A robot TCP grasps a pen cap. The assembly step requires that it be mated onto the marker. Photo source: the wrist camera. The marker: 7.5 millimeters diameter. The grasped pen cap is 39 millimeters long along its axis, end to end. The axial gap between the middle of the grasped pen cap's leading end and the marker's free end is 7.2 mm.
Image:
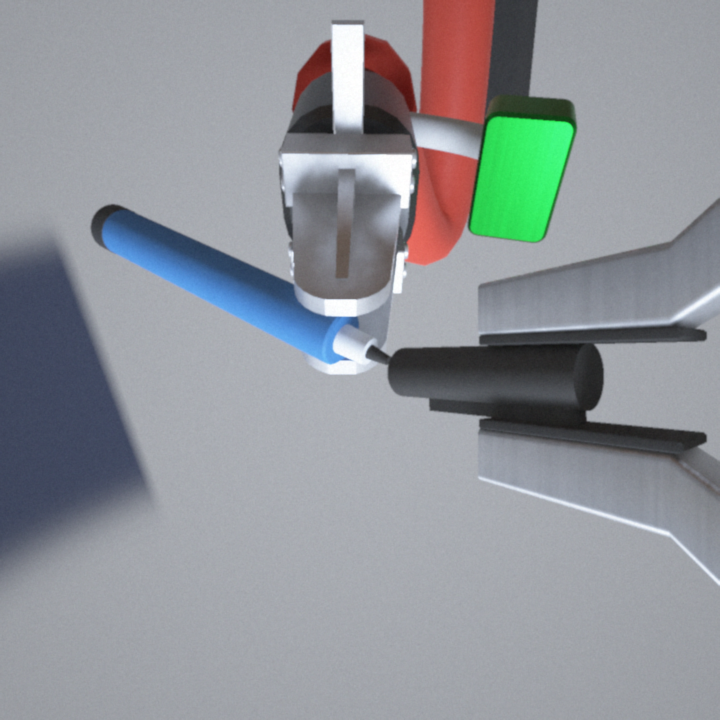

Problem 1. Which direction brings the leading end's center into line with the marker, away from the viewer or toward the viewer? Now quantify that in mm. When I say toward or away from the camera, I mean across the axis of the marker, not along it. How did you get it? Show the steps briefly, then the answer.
Leading end at (403, 372), marker at (388, 360)
Gap along the axis ≈ 7.2 mm
Pushed straight on, it lands at (375, 358)
Its miss has a component of 12.2 px toward the viewer
Scale that way ≈ 1.72 px/mm
Offset = 12.2 / 1.72 = 7.1 mm
So: Away, 7.1 mm

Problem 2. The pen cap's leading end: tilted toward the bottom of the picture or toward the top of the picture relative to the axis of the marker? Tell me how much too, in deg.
Down, 18°

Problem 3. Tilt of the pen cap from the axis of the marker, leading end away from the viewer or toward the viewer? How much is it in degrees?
Away, 27°
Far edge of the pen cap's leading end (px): (419, 376)
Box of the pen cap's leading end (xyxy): [386, 347, 420, 396]
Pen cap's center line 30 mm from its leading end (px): (534, 375)
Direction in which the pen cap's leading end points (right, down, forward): [-0.65, 0.00, 0.76]
